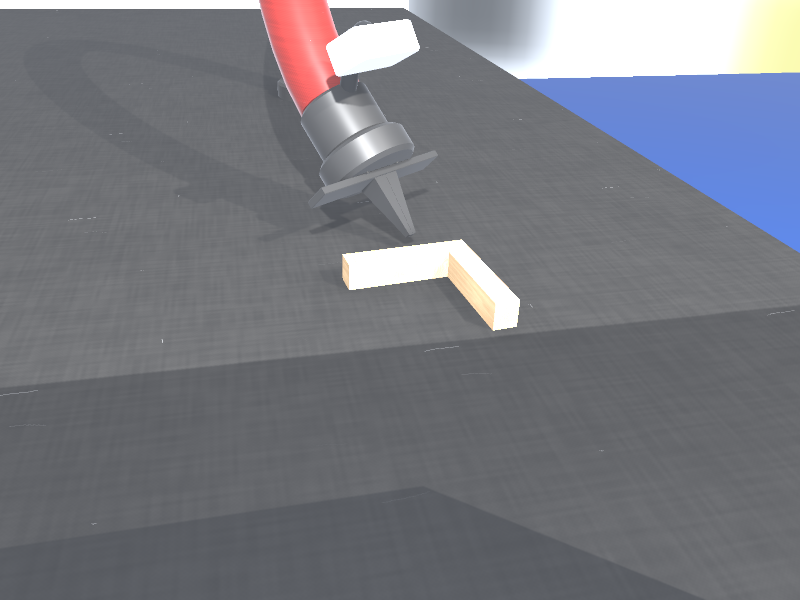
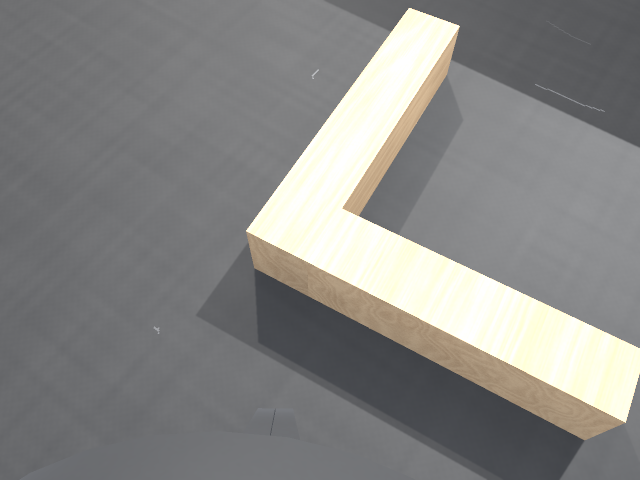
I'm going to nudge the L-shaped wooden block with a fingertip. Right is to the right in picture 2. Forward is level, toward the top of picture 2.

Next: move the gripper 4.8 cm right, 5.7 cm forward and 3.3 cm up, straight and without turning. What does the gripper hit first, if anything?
Nothing

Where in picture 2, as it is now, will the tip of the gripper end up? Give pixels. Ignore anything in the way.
(488, 125)
